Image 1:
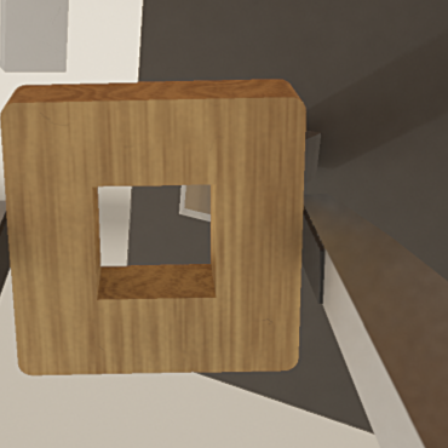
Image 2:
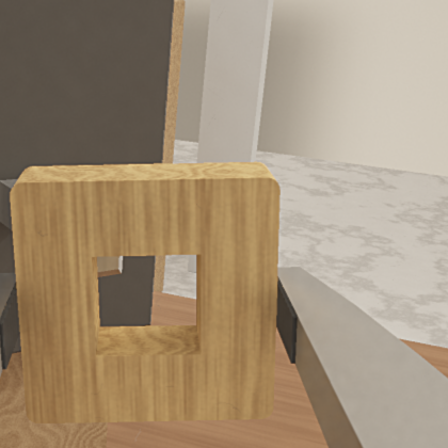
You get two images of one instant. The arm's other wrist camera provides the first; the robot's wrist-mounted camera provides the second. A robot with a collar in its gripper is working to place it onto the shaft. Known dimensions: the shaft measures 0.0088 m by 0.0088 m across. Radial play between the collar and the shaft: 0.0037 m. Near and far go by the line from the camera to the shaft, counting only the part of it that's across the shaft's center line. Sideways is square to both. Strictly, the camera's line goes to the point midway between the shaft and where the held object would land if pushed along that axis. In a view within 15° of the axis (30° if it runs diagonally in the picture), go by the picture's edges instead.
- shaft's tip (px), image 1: (200, 195)
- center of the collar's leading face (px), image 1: (154, 213)
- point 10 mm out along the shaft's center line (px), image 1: (167, 210)
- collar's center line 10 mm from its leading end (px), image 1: (155, 238)
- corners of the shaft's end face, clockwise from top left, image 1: (186, 176), (216, 183), (213, 215), (184, 208)
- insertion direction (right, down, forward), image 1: [0.52, -0.20, 0.83]
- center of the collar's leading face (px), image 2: (147, 280)
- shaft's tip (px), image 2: (106, 257)
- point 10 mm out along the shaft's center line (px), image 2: (135, 276)
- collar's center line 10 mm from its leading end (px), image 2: (147, 302)
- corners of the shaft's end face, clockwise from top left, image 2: (94, 244), (120, 241), (118, 268), (92, 273)
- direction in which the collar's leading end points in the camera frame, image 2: [0.00, -0.31, 0.95]
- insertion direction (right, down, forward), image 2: [-0.53, -0.32, 0.79]
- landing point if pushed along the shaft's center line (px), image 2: (110, 256)
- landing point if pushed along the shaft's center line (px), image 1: (195, 194)
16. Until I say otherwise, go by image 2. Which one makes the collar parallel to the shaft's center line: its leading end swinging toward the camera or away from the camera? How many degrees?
toward, 28 deg
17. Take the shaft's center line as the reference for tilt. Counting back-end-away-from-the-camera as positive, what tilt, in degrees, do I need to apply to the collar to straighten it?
28 degrees
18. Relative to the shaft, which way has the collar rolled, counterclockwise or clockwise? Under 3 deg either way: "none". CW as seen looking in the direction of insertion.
counterclockwise
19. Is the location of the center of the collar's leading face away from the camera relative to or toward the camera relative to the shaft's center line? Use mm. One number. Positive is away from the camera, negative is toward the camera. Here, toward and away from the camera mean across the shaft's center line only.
0.6
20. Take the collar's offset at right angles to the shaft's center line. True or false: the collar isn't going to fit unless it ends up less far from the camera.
True
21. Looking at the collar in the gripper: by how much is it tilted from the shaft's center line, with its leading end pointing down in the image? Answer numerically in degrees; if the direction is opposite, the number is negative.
-16
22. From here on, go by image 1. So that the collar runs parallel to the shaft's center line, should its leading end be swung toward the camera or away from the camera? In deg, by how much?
toward, 26 deg
